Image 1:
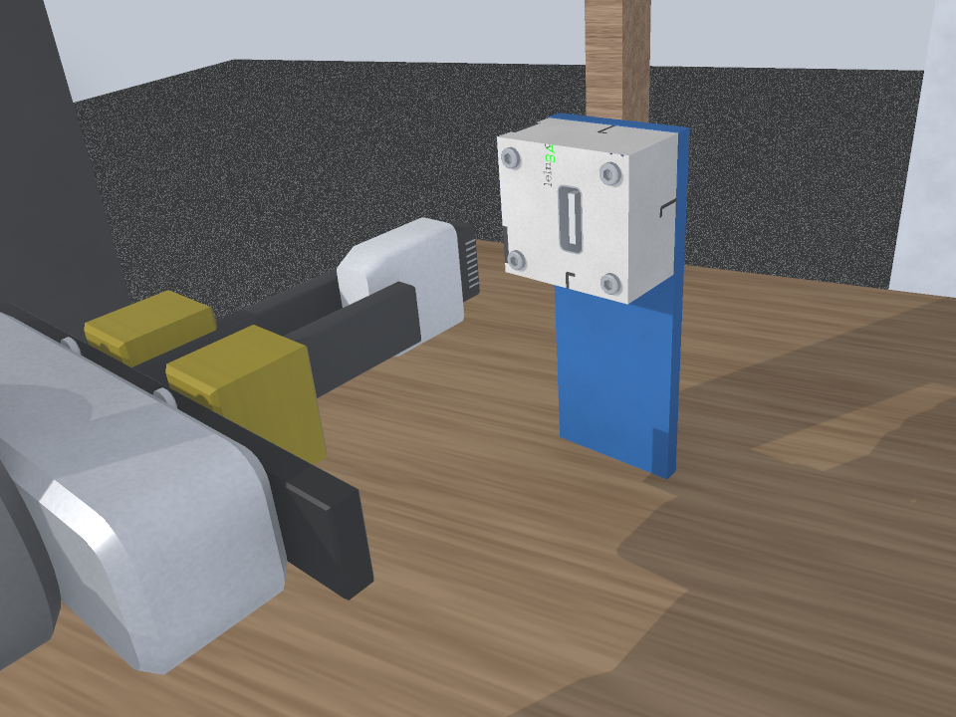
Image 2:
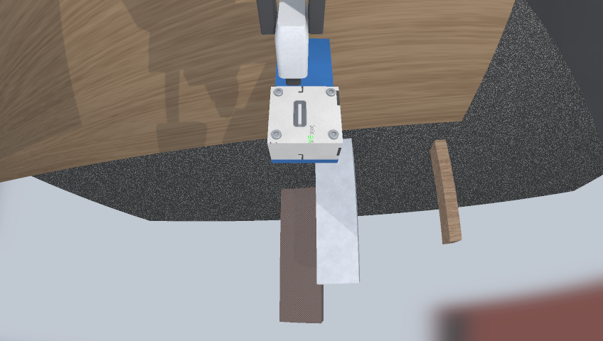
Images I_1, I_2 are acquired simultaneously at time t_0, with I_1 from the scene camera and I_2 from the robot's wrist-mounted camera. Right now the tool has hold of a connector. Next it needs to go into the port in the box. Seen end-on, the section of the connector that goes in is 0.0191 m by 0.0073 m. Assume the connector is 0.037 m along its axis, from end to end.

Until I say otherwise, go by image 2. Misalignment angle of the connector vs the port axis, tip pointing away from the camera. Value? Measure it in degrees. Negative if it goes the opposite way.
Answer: 0
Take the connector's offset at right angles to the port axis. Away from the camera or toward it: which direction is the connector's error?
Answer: Toward the camera.
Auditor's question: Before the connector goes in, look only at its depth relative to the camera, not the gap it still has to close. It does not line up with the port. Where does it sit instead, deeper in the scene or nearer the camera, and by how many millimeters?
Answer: Nearer the camera, 5.2 mm
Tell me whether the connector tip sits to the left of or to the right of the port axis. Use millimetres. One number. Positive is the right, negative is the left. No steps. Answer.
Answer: -2.9
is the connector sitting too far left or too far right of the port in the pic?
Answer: too far left
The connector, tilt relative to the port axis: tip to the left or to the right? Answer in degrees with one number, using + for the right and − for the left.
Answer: 0
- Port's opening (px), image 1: [570, 219]
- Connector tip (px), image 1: [467, 257]
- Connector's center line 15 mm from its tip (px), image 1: [425, 278]
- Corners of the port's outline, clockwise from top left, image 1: [558, 185], [580, 189], [581, 253], [560, 249]
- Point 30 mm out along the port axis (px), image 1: [504, 252]
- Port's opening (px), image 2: [299, 113]
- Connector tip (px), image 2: [293, 70]
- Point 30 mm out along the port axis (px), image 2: [299, 84]
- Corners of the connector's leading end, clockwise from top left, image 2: [286, 57], [301, 56], [301, 85], [285, 85]
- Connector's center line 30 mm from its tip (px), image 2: [292, 23]
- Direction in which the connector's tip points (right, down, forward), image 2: [0.00, 0.36, 0.93]
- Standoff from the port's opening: 47.5 mm
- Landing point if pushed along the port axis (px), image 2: [295, 120]
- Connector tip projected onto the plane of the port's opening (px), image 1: [577, 204]
